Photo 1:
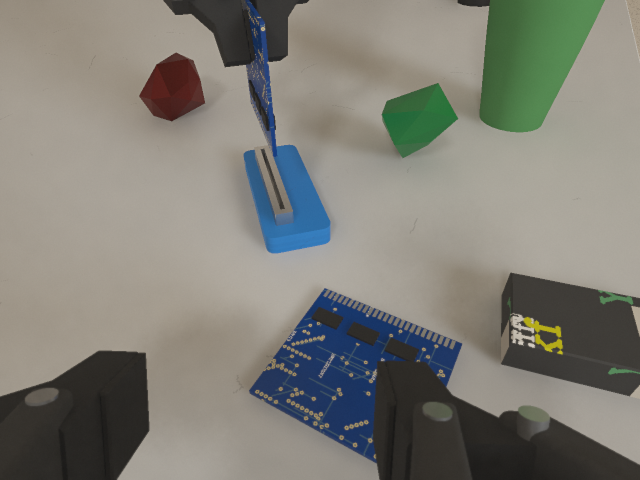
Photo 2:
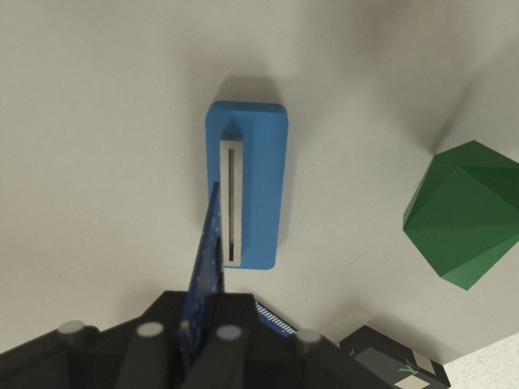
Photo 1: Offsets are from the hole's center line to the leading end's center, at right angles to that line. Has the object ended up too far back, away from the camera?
Yes
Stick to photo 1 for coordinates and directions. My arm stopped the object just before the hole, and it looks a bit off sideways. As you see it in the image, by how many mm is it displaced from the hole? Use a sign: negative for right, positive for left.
+1.5 mm
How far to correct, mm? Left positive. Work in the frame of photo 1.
-1.5 mm
